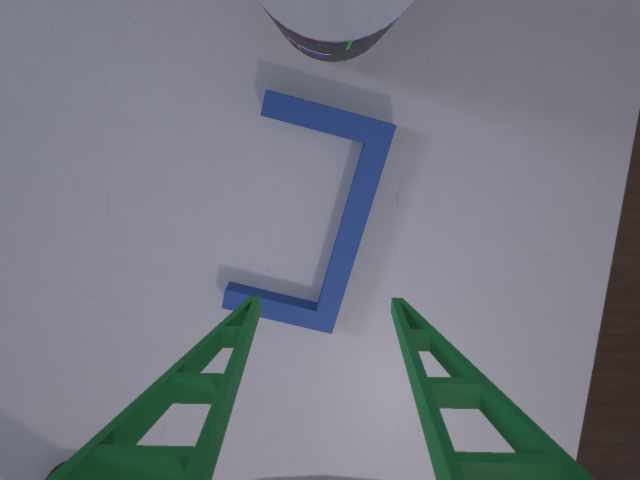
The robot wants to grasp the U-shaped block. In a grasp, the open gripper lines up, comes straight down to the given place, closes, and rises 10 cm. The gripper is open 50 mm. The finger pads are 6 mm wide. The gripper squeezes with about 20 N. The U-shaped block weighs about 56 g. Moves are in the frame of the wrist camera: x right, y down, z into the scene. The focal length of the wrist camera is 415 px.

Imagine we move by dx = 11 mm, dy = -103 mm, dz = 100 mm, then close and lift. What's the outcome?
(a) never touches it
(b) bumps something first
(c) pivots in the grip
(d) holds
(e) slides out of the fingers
b

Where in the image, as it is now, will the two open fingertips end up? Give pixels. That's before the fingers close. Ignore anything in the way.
(301, 114) and (380, 115)
